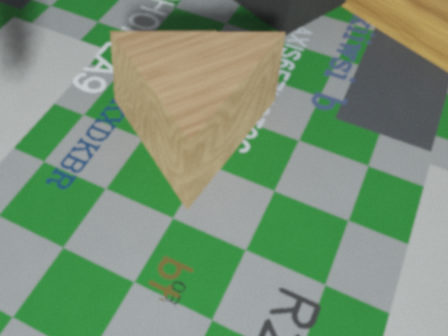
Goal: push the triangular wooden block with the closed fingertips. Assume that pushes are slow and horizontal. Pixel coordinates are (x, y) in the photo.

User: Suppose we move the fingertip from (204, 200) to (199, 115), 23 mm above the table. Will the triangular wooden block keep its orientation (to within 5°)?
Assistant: No
